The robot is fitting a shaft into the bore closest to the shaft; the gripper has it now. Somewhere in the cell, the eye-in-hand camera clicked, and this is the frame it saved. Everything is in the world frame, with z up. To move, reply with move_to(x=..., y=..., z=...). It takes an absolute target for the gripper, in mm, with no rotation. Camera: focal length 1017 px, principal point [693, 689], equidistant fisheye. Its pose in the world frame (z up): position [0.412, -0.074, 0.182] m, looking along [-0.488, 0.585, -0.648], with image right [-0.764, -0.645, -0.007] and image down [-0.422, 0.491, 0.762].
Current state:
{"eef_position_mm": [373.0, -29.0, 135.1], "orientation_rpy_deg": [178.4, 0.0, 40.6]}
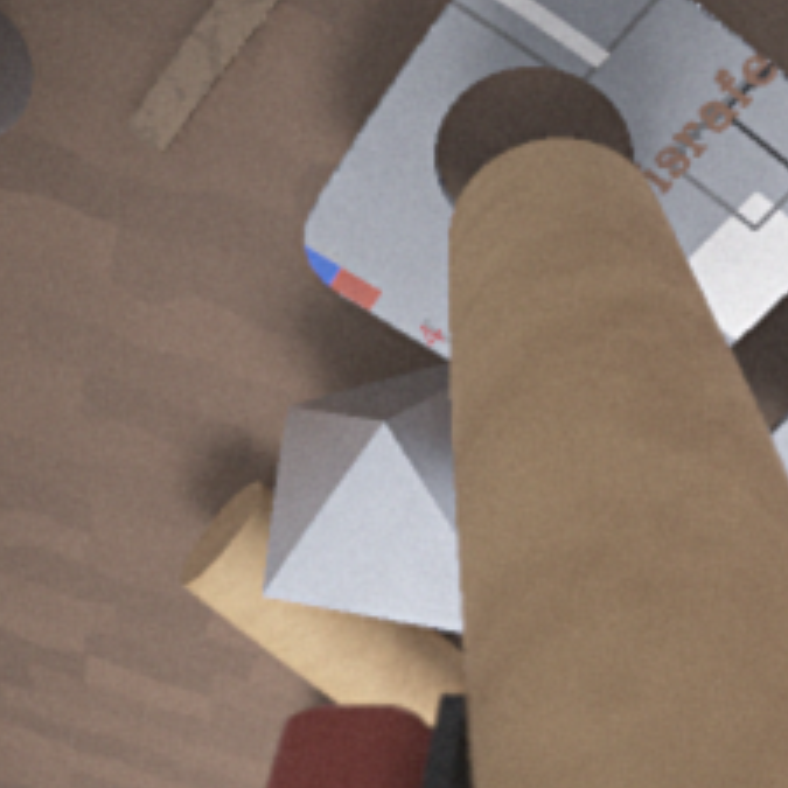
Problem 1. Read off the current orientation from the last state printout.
[178.4, 0.0, 40.6]
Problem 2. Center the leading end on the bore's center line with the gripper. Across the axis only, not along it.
move_to(x=380.8, y=-30.4, z=135.1)
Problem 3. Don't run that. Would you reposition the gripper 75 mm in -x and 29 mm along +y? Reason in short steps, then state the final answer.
Now at [373.0, -29.0, 135.1]
Move by [-75.0, 29.0, 0.0]
x: 373.0 - 75.0 = 298.0
y: -29.0 + 29.0 = 0.0
z: 135.1 + 0.0 = 135.1
=> move_to(x=298.0, y=0.0, z=135.1)
